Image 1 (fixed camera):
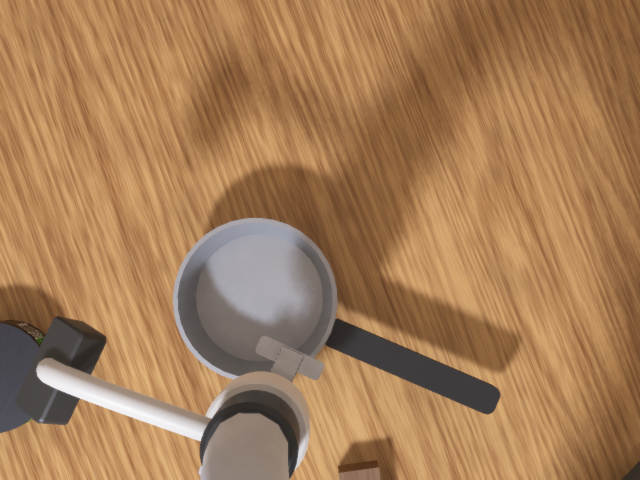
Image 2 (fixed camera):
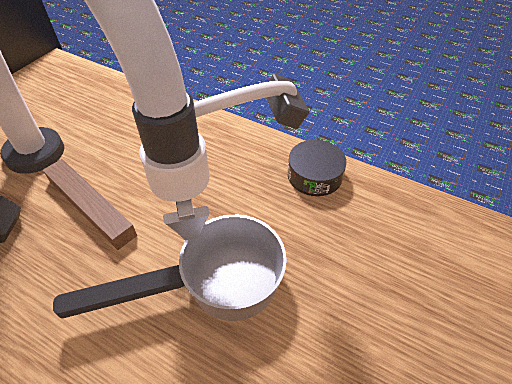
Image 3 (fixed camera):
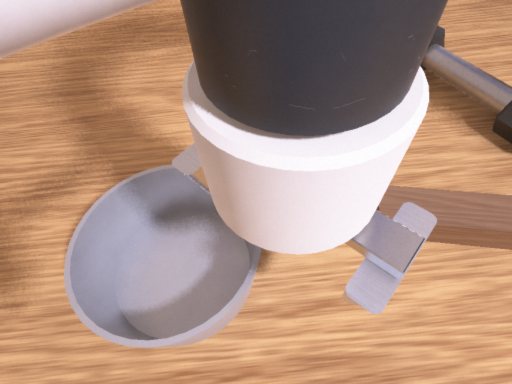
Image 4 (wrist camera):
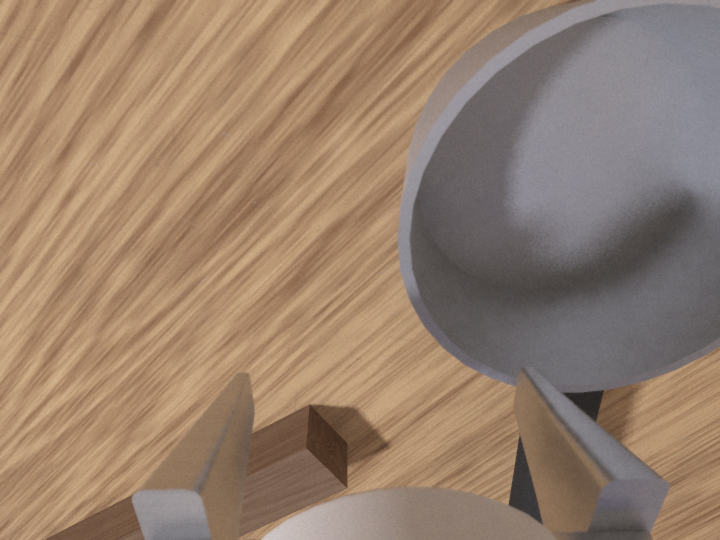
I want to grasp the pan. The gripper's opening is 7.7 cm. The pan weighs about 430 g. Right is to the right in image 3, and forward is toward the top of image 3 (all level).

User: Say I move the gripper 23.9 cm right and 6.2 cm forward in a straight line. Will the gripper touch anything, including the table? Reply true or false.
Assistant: false
